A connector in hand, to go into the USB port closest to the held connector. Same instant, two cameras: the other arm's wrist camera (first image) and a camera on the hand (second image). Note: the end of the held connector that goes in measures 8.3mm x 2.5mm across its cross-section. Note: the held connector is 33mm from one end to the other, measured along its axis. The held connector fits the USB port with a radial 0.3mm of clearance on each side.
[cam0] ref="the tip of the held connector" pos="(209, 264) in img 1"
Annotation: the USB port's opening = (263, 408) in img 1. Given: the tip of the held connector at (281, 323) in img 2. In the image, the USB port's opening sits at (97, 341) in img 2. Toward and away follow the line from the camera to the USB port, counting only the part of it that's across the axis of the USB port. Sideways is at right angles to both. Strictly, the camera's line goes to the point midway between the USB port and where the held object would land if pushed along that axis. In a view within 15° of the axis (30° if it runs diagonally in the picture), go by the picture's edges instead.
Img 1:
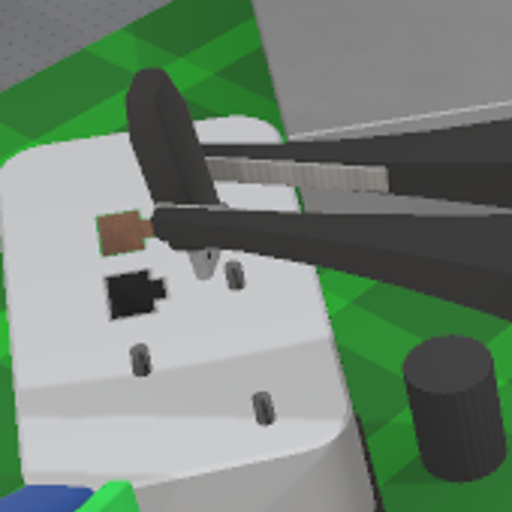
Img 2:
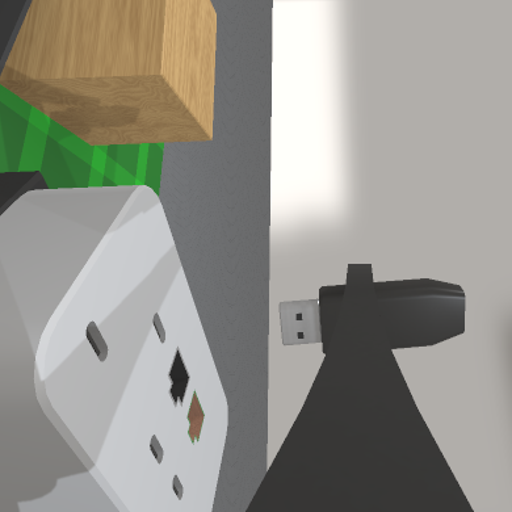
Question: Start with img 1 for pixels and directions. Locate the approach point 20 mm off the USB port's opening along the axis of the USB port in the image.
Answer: (237, 317)

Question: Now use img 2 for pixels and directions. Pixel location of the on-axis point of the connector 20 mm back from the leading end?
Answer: (393, 314)

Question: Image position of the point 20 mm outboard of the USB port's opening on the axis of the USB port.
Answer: (215, 335)

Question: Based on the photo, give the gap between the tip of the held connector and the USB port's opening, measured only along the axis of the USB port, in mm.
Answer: 31.1

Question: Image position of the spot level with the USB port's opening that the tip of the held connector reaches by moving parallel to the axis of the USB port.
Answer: (101, 333)

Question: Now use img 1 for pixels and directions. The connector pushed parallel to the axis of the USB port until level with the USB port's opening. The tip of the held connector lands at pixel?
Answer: (252, 410)

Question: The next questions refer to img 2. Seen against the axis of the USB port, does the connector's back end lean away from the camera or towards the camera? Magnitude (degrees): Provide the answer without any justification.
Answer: 2° away

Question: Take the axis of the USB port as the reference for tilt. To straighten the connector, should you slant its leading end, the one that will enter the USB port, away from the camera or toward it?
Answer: away

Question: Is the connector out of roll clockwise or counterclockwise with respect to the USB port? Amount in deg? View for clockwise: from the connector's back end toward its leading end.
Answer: 19° clockwise

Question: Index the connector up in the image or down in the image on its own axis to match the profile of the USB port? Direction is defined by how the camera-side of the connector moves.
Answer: down

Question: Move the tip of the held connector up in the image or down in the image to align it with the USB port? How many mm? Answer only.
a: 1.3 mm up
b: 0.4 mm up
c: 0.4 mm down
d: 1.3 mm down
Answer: d

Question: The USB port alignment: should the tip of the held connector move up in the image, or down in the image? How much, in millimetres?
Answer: 1.3 mm down

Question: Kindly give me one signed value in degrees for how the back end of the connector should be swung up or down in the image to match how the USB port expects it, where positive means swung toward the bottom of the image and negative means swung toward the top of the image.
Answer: +2°

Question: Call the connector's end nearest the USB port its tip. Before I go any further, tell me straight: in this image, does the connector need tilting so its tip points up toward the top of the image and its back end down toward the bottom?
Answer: Yes
